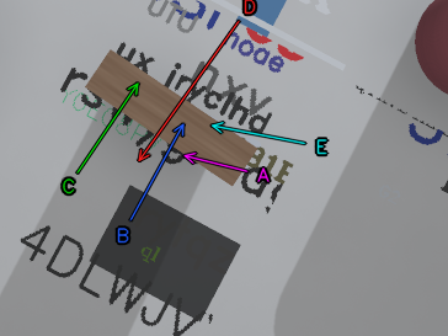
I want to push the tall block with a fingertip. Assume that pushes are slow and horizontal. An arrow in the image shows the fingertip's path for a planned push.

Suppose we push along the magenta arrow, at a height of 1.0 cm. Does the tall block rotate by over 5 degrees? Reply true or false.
true

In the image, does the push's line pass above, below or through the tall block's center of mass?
Below it

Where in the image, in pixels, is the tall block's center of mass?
(165, 117)

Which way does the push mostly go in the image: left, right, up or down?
left
